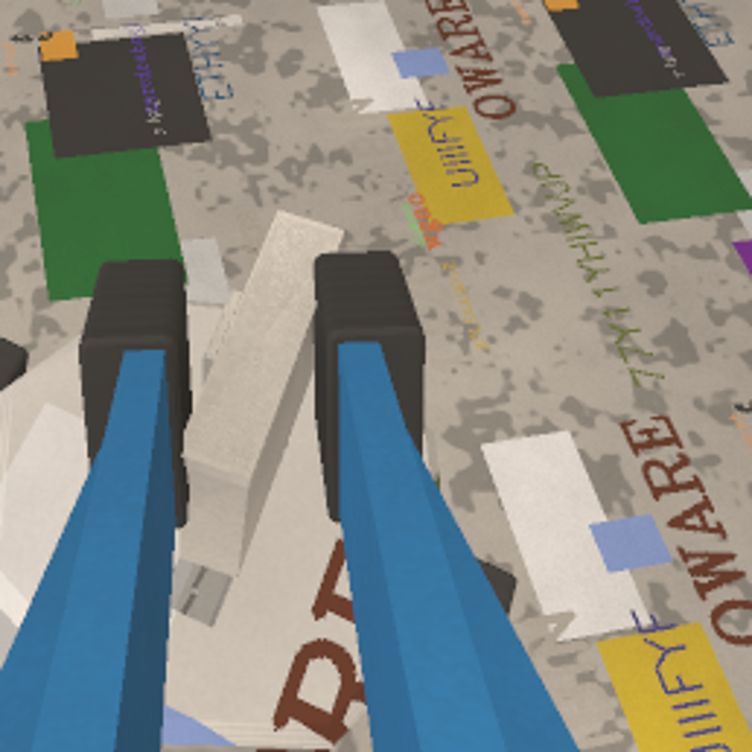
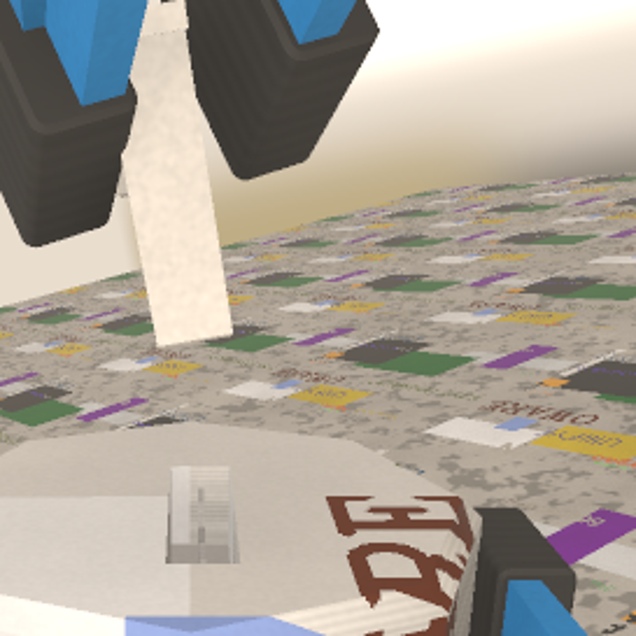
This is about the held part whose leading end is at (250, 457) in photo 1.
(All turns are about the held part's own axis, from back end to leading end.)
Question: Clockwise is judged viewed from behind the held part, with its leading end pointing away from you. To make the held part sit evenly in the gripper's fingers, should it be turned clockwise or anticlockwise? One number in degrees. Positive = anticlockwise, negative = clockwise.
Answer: 21
